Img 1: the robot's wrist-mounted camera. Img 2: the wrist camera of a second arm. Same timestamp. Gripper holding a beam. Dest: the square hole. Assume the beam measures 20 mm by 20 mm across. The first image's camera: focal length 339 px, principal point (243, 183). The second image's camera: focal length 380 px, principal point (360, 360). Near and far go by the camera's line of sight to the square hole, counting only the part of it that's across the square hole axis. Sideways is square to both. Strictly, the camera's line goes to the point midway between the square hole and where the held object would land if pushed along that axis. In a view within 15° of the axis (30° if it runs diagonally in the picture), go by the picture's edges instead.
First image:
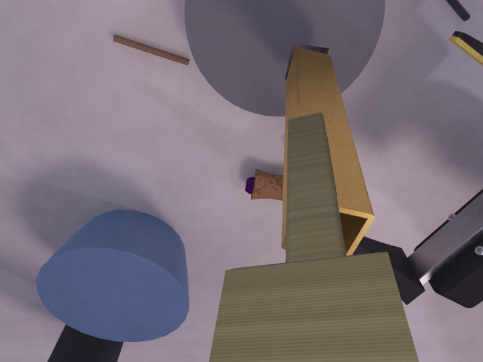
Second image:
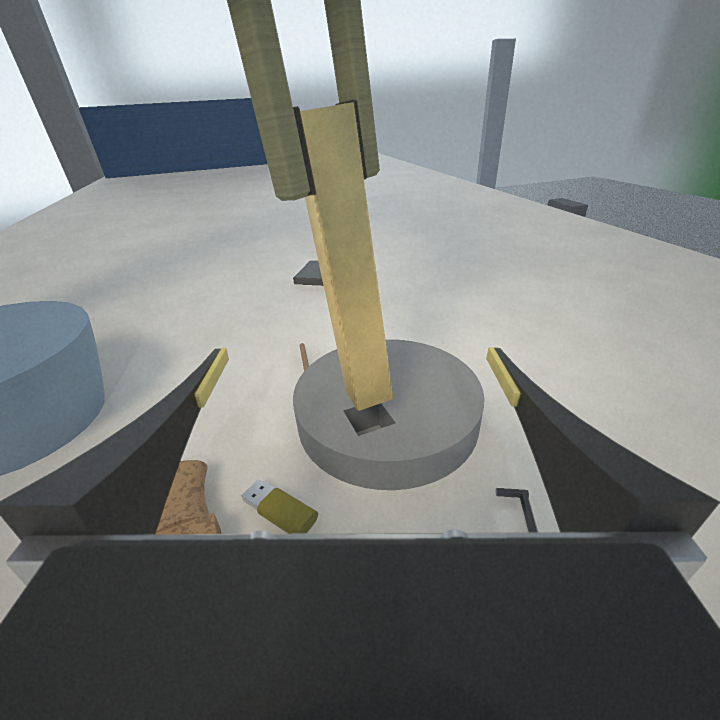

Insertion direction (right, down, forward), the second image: [0.05, 0.83, 0.56]
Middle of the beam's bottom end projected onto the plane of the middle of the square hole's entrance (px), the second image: (370, 414)
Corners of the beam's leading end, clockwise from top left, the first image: (295, 46), (331, 55), (319, 89), (285, 81)
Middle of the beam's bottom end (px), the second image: (369, 394)
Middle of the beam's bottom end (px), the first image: (307, 68)
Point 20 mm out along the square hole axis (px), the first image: (311, 74)
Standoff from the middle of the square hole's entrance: 14.2 mm
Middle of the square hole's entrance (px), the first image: (306, 64)
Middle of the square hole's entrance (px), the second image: (368, 416)
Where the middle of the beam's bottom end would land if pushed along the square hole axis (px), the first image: (304, 61)

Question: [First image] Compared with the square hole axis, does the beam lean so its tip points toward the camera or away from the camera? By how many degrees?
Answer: Toward, 1°
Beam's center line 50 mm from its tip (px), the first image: (312, 108)
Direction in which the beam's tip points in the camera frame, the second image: [0.15, 0.84, 0.52]

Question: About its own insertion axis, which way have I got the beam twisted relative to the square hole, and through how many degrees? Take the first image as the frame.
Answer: Clockwise, through 3 degrees.

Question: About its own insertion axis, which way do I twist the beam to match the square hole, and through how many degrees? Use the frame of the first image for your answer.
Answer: Counterclockwise, through 3 degrees.

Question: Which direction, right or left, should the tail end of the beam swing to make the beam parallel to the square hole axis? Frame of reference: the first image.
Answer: Right

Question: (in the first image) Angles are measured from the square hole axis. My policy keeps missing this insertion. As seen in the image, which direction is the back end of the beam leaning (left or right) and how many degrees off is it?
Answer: Left, 6 degrees
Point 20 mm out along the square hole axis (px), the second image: (367, 387)
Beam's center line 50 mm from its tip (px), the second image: (353, 306)

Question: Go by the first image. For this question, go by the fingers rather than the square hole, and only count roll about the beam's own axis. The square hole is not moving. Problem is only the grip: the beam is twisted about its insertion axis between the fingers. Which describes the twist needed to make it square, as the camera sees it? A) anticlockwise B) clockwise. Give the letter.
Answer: A

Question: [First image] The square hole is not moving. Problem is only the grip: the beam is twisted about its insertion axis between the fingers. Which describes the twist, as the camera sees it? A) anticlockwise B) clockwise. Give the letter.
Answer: B
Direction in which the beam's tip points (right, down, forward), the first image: [0.11, -0.62, 0.78]

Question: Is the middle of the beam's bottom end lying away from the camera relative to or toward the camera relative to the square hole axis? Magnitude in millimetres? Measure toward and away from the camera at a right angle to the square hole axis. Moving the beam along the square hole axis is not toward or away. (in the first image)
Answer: Toward, 1.9 mm

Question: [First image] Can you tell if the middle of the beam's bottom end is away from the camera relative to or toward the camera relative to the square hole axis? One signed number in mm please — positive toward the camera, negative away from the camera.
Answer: 1.9

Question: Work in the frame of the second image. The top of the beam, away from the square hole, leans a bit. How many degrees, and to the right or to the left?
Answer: 6° to the left

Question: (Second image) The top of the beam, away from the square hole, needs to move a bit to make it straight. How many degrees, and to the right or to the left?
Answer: 6° to the right

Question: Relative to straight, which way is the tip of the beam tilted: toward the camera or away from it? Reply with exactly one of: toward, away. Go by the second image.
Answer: toward

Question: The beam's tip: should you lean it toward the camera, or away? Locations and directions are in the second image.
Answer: away
